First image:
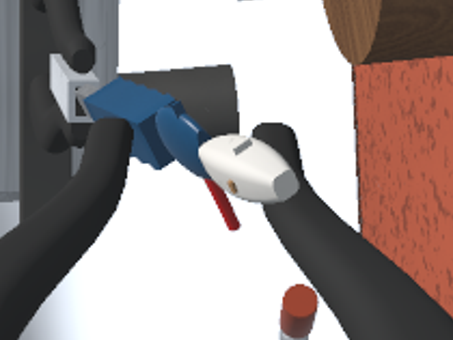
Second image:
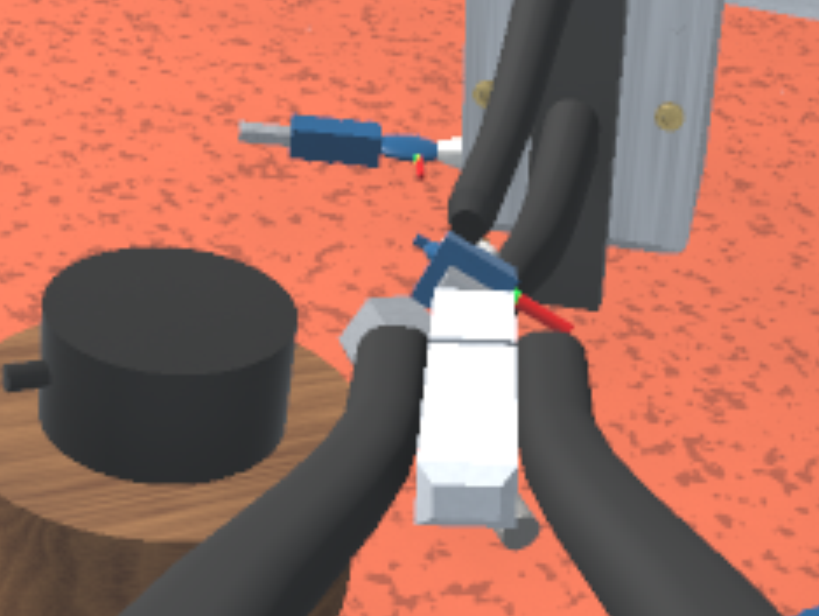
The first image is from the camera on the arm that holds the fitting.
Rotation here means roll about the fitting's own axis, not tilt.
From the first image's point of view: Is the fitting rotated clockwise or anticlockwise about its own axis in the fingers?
anticlockwise
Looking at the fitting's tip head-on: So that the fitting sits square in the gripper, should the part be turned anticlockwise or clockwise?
anticlockwise
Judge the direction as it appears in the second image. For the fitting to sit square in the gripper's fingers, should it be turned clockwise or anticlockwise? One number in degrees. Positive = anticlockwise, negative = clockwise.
+29
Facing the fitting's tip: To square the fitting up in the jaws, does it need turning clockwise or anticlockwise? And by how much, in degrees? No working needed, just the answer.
anticlockwise, 29°
